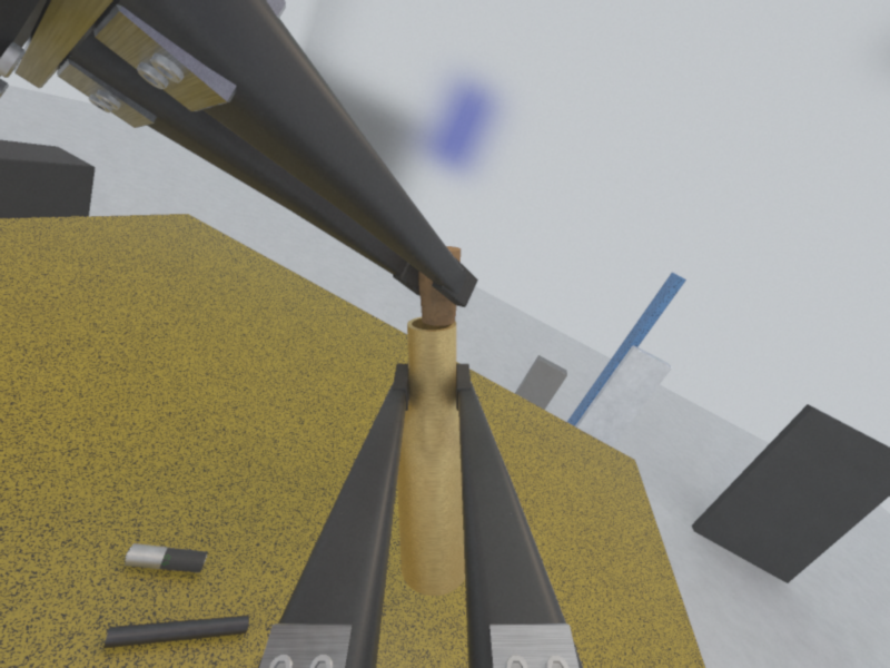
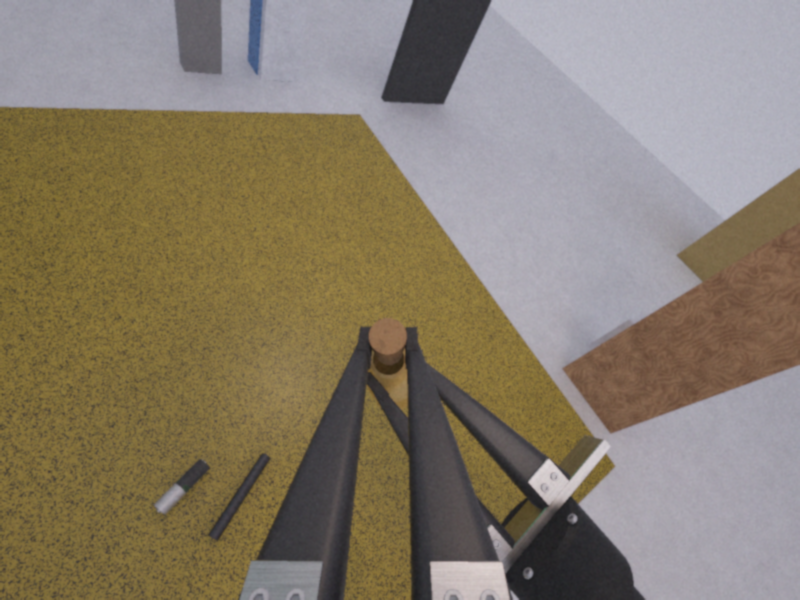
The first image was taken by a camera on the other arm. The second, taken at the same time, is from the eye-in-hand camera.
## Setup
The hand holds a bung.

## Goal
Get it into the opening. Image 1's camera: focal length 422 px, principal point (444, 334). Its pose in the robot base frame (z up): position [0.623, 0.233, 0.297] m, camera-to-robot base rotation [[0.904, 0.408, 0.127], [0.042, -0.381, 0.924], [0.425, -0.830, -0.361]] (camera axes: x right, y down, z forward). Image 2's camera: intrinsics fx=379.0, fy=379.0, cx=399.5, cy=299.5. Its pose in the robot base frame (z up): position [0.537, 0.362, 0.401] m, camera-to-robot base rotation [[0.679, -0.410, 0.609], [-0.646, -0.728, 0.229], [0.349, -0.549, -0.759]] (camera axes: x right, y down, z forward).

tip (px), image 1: (438, 320)
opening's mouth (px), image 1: (431, 323)
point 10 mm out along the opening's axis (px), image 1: (431, 298)
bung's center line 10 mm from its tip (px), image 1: (438, 296)
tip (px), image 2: (389, 351)
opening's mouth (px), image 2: (388, 359)
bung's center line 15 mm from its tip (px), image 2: (388, 344)
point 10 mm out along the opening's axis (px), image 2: (388, 354)
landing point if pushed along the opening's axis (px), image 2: (389, 352)
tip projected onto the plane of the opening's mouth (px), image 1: (438, 321)
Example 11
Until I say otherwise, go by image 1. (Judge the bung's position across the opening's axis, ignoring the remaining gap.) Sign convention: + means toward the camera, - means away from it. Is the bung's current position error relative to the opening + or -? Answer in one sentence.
The error is -.
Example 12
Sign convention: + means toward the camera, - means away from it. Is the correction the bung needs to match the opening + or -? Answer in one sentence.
The correction is +.
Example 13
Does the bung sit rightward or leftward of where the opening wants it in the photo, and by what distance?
Rightward, 2.7 mm
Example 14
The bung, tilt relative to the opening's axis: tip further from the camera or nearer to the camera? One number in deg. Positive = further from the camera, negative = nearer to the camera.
-1
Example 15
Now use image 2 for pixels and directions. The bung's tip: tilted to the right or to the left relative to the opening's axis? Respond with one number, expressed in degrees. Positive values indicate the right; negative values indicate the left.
0
